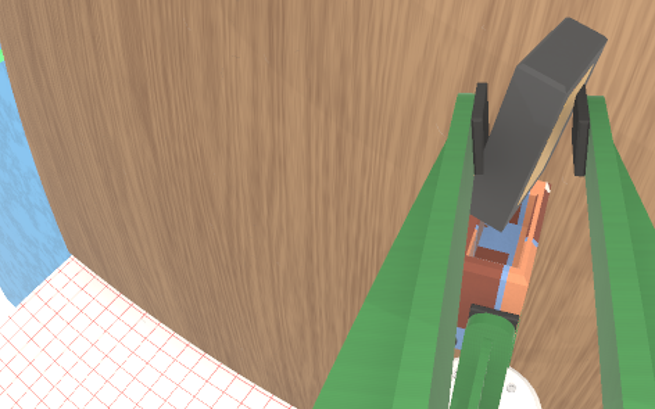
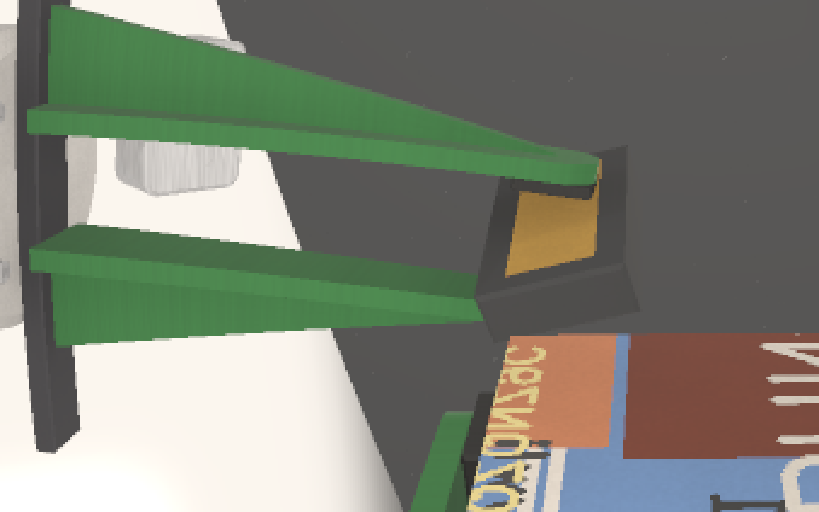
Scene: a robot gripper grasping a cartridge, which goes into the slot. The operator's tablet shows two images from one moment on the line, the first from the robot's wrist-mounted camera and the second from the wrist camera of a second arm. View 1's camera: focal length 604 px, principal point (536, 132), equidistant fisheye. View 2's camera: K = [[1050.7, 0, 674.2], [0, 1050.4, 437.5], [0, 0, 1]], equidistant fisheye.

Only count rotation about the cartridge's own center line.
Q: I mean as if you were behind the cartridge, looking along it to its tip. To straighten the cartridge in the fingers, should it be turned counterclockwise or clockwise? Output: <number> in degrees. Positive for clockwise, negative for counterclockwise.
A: -24
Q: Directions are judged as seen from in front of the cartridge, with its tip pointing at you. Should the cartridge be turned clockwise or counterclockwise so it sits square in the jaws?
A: Clockwise
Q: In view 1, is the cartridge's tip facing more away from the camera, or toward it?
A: Away
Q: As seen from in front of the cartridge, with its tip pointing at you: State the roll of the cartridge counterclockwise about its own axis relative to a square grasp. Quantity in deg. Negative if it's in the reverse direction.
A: 24
